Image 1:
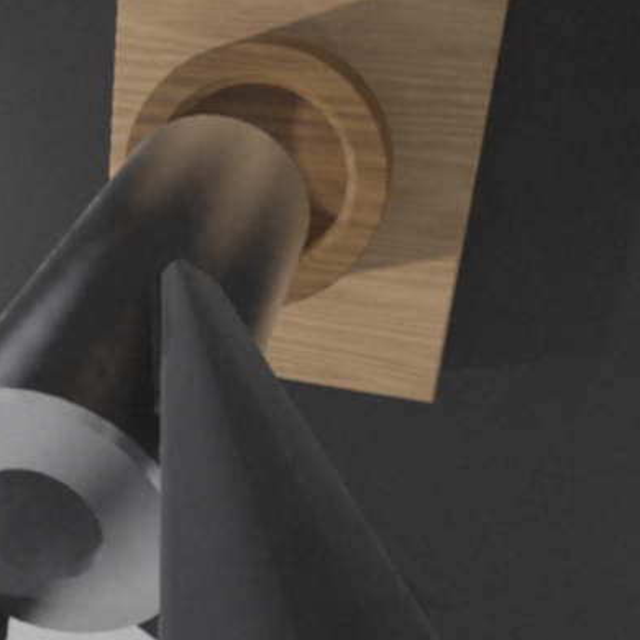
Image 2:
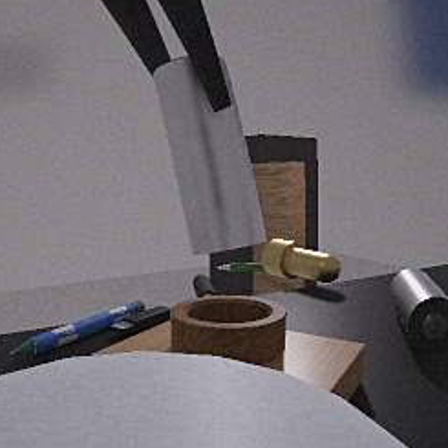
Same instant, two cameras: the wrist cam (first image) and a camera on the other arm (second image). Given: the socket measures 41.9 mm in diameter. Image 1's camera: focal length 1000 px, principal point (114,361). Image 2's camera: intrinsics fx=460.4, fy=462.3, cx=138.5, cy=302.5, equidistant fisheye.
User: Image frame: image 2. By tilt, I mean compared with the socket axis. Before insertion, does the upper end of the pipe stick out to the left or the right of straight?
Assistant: left
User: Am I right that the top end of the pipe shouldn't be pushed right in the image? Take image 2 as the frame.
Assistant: No
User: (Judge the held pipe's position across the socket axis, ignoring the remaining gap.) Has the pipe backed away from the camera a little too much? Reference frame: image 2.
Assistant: Yes
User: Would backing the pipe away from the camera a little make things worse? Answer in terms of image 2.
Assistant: Yes
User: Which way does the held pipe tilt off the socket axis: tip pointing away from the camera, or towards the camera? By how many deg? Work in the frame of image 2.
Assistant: Towards, 5.3°
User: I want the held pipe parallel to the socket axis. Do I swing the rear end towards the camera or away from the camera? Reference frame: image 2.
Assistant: Towards
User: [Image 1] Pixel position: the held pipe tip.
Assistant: (211,209)
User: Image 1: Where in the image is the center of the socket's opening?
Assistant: (250,181)
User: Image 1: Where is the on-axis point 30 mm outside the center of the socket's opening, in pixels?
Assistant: (221,209)
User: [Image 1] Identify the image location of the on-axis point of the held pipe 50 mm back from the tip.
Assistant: (138,340)
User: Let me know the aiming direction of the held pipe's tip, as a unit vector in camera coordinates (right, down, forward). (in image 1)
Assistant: [0.30, -0.52, 0.80]
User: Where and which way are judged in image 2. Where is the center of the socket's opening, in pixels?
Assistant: (228,309)
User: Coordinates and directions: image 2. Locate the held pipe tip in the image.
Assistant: (229,247)
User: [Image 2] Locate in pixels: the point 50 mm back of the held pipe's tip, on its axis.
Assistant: (208,148)
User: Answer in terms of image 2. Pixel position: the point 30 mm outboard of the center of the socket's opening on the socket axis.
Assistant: (228,250)
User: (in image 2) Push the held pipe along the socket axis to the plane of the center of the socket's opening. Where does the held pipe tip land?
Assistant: (229,308)
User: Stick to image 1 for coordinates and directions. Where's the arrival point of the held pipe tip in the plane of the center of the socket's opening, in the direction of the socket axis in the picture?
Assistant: (242,180)
